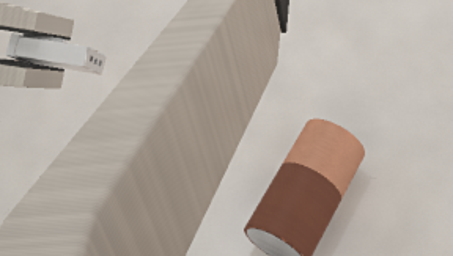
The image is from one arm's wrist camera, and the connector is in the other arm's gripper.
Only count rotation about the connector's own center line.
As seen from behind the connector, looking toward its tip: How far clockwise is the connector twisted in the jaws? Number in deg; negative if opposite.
-9
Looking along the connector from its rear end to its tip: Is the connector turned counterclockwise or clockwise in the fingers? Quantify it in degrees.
Counterclockwise, 9°
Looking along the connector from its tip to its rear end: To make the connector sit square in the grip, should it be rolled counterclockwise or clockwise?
Counterclockwise
